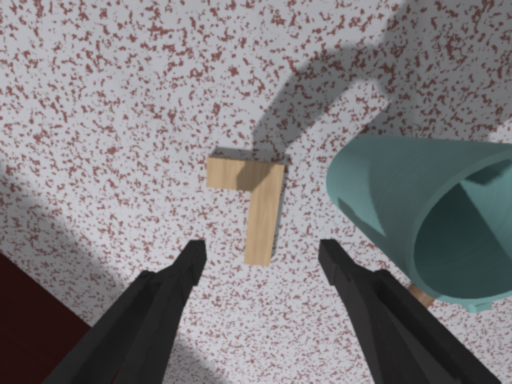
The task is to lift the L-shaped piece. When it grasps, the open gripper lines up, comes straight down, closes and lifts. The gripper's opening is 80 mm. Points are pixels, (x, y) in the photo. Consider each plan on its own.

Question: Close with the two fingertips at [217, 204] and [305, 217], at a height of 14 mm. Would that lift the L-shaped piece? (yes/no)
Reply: no

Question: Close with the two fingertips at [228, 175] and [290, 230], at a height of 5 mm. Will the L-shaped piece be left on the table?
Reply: Yes.

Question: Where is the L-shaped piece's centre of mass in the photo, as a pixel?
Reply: [253, 205]

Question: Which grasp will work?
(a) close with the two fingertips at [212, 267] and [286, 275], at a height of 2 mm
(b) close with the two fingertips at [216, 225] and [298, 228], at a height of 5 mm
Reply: (b)

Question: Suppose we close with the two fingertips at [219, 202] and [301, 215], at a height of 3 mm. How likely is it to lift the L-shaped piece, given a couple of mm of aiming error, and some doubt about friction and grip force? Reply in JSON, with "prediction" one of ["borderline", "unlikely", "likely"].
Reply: {"prediction": "likely"}

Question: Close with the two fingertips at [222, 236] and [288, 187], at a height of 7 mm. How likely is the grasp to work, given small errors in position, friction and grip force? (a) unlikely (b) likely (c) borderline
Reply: c

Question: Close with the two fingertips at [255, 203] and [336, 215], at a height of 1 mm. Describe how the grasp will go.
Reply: A finger hits the mug on the way in.
